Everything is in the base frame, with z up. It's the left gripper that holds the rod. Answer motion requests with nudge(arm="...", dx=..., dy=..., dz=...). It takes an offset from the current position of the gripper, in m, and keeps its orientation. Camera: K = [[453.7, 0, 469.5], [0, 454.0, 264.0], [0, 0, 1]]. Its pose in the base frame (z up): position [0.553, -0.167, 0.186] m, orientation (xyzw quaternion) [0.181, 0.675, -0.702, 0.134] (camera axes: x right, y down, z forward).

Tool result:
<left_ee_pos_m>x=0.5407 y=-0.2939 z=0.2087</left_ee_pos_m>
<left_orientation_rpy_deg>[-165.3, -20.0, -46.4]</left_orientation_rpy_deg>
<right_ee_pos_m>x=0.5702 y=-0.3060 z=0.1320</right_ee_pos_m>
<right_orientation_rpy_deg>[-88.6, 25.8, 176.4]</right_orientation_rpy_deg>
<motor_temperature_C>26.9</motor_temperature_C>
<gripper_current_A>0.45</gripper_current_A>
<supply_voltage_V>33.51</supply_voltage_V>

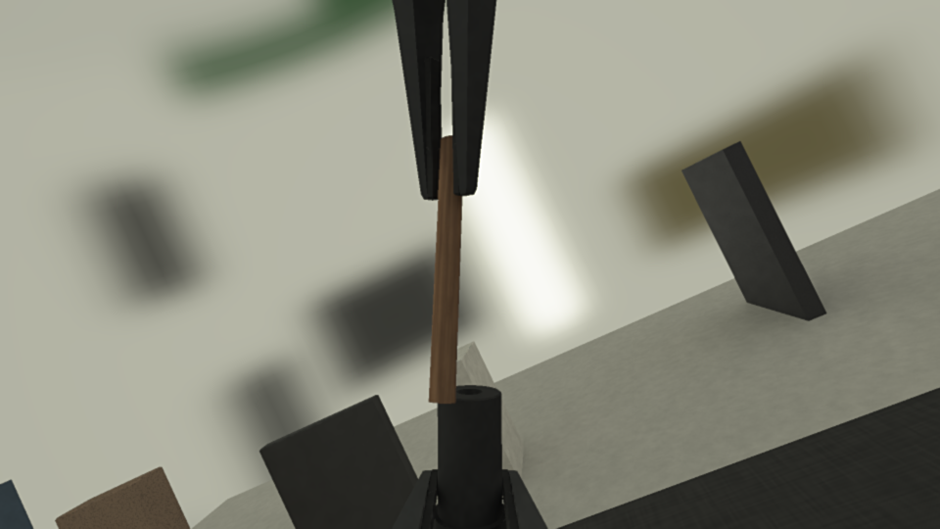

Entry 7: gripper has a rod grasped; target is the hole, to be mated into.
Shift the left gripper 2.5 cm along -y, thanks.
nudge(arm="left", dx=0.0000, dy=-0.0250, dz=0.0000)
